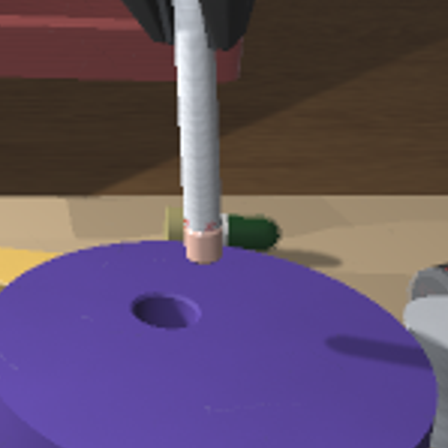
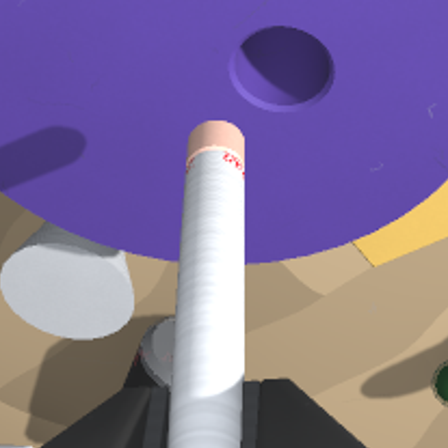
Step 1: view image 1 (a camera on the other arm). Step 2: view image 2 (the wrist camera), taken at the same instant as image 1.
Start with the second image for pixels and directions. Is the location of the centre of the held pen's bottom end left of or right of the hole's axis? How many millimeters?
Left, 8 mm
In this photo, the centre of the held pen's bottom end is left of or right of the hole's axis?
Left
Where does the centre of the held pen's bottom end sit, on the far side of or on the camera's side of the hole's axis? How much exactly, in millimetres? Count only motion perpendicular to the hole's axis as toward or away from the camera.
Far side, 3 mm
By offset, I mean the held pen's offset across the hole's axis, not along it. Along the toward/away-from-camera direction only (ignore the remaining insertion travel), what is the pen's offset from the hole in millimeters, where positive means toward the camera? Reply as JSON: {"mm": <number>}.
{"mm": -3}
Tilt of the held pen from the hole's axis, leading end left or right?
Left
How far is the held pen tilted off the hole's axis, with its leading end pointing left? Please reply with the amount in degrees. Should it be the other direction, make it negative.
+5
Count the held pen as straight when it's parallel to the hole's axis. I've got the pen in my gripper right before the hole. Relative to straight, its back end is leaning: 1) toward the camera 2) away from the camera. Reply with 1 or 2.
1
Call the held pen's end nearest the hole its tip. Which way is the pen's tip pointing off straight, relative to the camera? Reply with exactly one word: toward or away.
away
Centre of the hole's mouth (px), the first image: (165, 309)
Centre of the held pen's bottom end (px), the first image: (204, 258)
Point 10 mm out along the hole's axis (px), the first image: (169, 272)
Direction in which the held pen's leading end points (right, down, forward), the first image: [0.08, 0.95, 0.30]
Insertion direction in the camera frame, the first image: [-0.05, 0.95, 0.31]
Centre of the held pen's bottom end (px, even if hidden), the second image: (216, 140)
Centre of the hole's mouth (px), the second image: (281, 70)
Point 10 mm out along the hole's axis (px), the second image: (275, 108)
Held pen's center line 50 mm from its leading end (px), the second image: (207, 387)
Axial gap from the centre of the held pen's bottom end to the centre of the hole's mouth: 16 mm
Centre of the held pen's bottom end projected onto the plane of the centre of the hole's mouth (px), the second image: (229, 76)
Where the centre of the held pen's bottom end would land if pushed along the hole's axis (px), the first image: (198, 320)
